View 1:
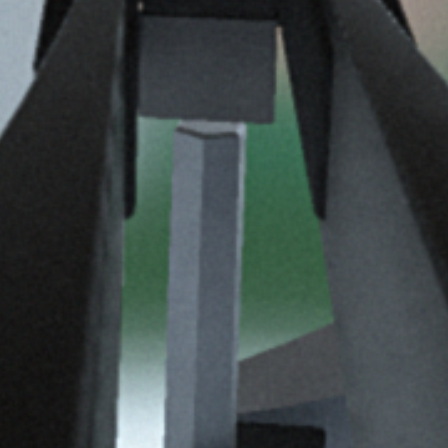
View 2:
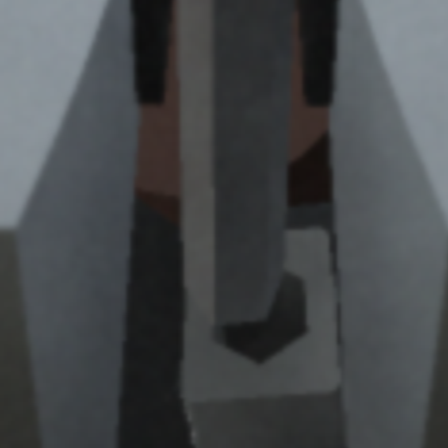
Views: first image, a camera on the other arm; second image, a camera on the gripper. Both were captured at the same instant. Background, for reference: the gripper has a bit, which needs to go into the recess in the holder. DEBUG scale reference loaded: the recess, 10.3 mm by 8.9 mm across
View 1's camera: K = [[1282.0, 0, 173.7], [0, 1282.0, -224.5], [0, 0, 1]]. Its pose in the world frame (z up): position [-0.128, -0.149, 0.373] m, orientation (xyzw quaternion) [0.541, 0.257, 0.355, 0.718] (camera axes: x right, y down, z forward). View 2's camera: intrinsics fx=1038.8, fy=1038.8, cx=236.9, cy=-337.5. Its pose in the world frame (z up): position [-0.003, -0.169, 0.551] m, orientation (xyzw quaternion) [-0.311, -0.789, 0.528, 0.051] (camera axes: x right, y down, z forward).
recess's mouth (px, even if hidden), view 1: [208, 95]
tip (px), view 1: [210, 123]
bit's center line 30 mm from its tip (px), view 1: [202, 365]
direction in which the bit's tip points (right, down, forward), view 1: [0.03, -1.00, -0.03]
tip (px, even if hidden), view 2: [234, 283]
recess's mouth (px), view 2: [259, 309]
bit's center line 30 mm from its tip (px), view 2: [236, 42]
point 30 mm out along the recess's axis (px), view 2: [215, 79]
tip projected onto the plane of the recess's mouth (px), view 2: [240, 313]
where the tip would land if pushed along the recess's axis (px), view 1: [211, 89]

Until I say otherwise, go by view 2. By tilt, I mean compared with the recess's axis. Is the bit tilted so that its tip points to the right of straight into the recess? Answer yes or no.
no

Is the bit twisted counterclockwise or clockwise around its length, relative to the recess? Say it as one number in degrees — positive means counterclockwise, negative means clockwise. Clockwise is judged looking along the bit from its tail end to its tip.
-22

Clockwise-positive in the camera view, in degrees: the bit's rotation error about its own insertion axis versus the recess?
22°
